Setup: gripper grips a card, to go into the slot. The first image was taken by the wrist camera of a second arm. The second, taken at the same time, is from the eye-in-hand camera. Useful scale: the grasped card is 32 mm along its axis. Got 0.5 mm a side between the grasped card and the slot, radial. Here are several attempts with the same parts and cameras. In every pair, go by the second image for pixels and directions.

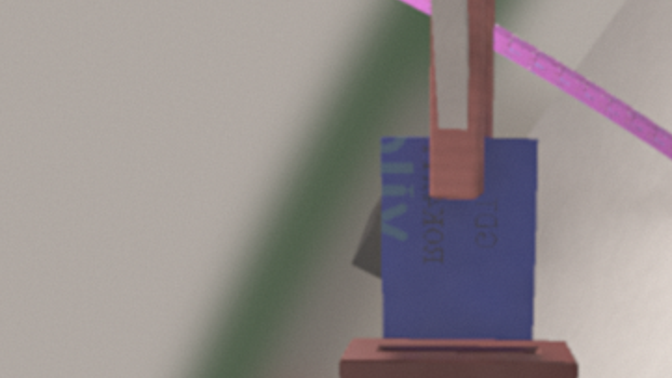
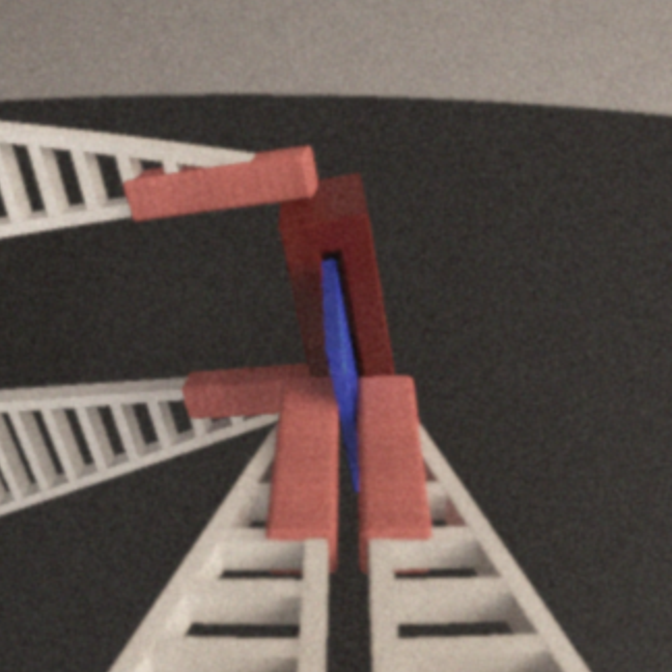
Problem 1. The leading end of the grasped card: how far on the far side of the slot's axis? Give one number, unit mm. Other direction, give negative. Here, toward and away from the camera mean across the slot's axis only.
0
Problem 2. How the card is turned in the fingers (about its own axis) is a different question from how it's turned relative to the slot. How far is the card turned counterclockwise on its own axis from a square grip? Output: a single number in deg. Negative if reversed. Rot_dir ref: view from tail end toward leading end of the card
9
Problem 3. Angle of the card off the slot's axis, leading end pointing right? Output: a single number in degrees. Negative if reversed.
0
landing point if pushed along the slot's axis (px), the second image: (339, 319)
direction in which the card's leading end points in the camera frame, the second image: [-0.02, -0.48, 0.87]

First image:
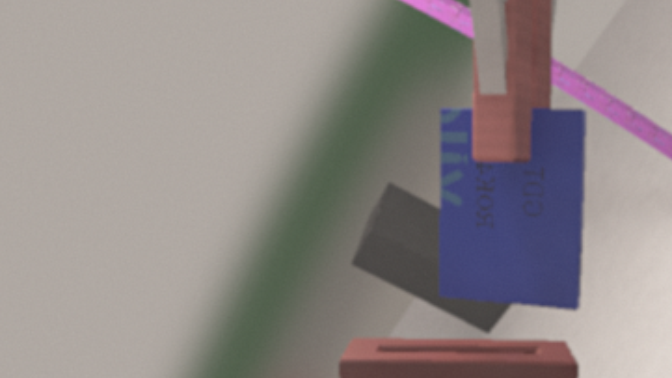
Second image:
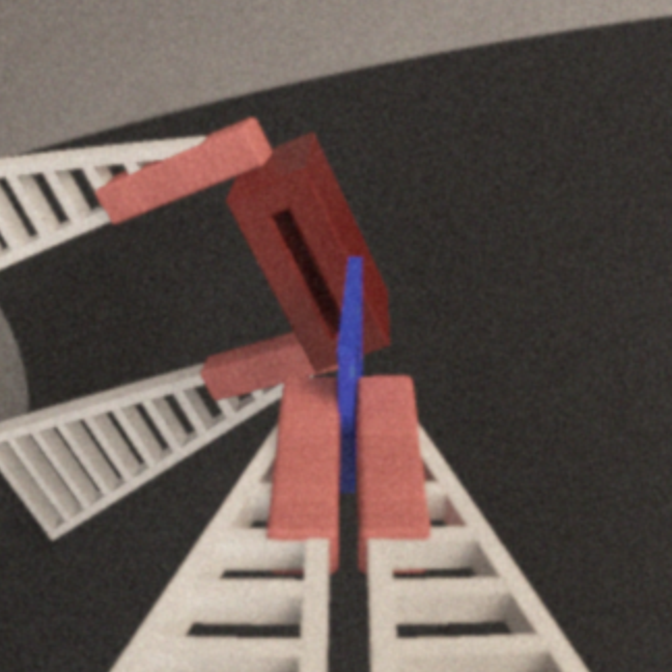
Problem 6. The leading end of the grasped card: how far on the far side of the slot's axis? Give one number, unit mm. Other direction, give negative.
5
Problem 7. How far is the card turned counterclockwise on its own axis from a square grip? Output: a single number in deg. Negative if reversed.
0
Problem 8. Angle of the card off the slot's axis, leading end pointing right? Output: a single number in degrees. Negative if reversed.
2
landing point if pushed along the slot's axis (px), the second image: (356, 303)
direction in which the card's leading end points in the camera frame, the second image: [0.08, -0.51, 0.86]

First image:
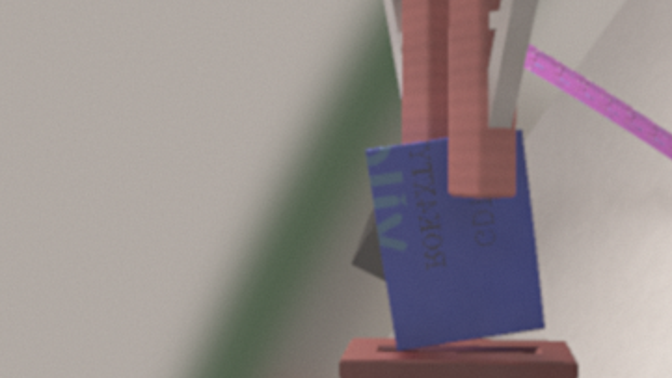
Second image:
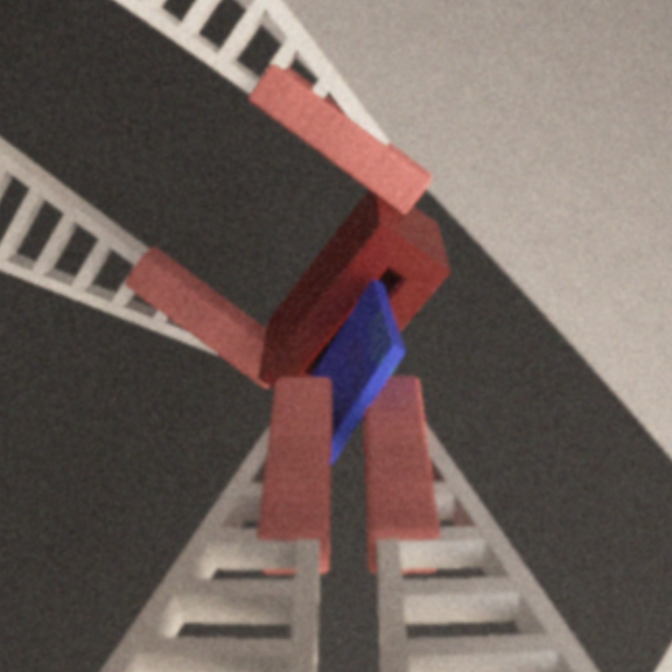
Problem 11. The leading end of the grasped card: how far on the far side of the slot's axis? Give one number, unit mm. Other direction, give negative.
1
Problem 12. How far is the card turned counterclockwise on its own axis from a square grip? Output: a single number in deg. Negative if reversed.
-31
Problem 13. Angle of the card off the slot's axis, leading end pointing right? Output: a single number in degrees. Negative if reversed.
-3
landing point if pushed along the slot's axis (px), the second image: (342, 333)
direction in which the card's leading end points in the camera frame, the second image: [-0.03, -0.37, 0.93]

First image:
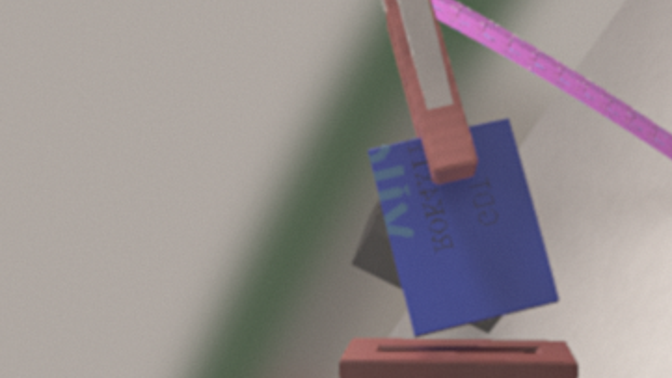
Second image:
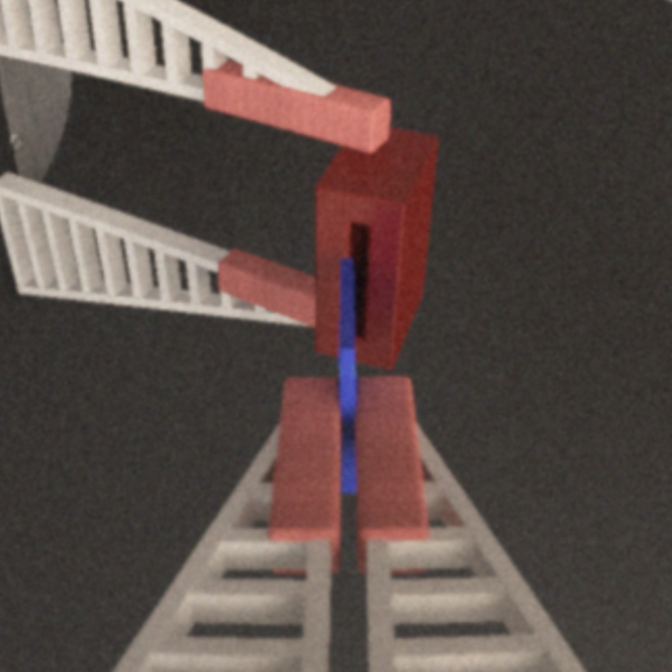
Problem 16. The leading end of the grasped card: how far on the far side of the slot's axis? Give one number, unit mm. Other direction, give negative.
4
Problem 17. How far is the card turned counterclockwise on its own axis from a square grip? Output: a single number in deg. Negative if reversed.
0
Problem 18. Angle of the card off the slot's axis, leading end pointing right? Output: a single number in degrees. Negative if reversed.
-11
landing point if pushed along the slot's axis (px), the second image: (355, 305)
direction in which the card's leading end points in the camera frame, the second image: [0.02, -0.49, 0.87]

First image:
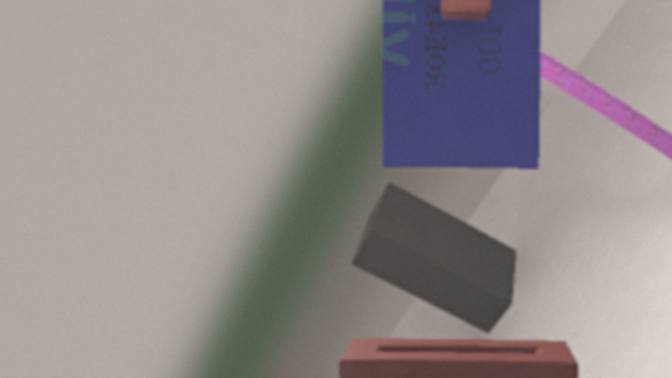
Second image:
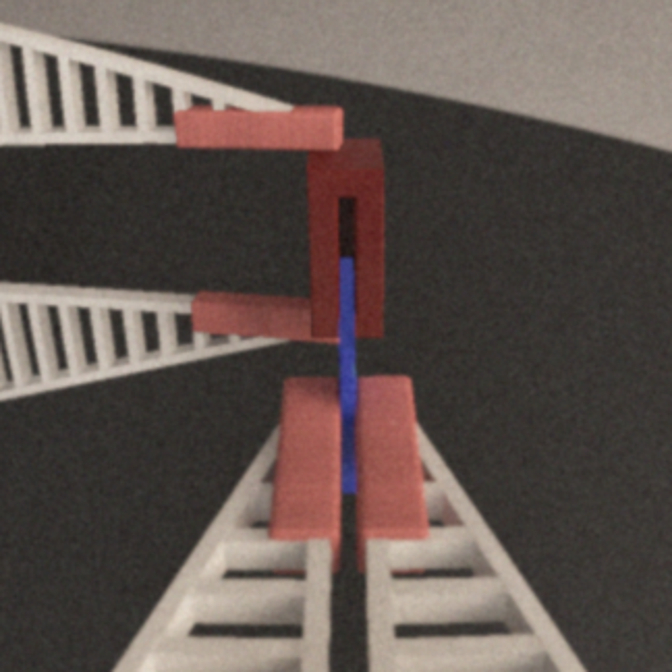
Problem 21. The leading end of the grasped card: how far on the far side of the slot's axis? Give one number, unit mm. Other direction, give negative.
0
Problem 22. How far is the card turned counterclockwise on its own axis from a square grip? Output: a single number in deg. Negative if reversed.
0
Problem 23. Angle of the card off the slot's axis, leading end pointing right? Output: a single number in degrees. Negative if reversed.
0
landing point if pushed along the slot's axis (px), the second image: (346, 258)
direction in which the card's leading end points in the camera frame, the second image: [0.02, -0.49, 0.87]

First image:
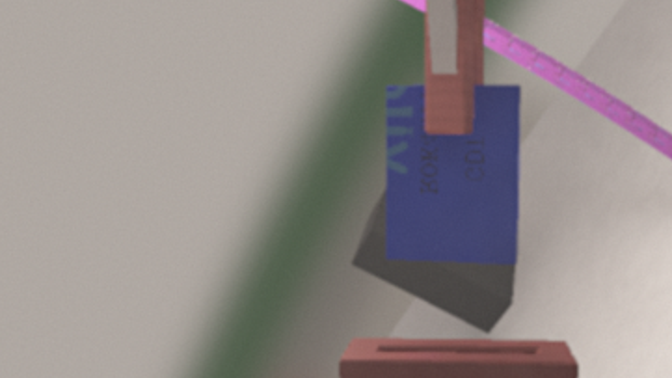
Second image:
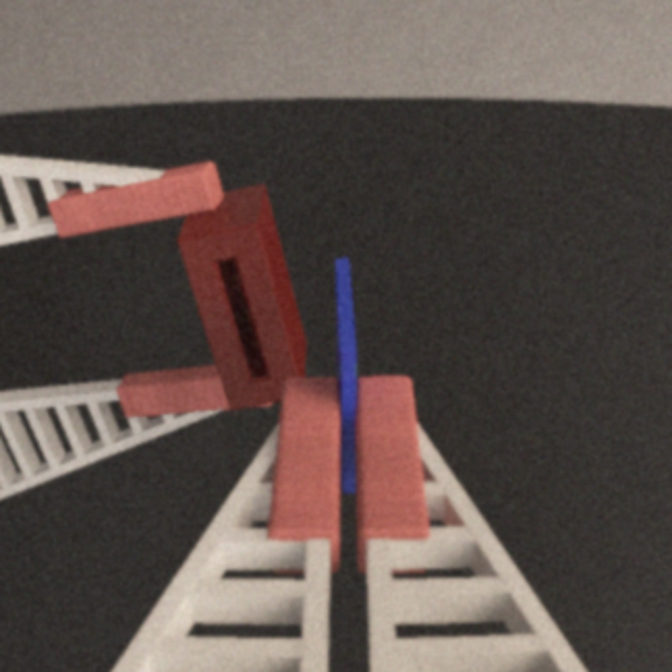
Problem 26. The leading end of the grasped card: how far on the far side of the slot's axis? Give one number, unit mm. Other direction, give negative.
-7
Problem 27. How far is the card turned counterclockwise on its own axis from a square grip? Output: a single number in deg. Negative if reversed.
0
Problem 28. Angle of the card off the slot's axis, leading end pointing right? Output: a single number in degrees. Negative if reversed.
0
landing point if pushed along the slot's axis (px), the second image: (341, 294)
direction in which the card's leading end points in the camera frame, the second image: [-0.01, -0.49, 0.87]
